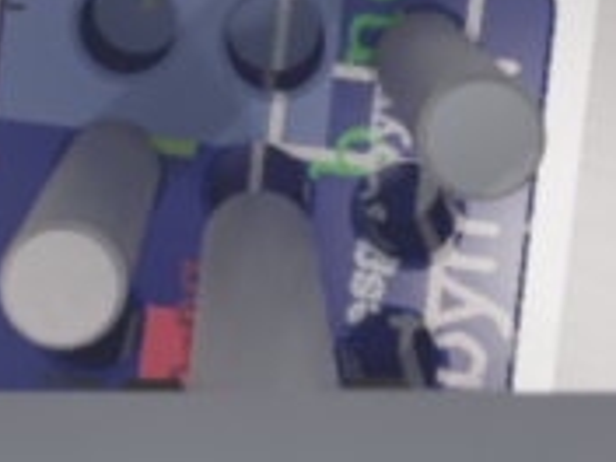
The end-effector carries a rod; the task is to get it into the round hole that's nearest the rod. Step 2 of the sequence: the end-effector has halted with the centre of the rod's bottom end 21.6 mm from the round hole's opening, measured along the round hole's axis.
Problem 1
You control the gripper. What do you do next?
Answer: It's lined up and straight, so slide it straight in.
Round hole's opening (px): (258, 194)
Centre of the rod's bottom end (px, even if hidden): (258, 244)
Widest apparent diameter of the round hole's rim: 101 px
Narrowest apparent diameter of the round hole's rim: 99 px
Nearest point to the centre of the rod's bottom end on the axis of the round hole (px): (258, 244)
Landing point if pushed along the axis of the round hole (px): (258, 194)
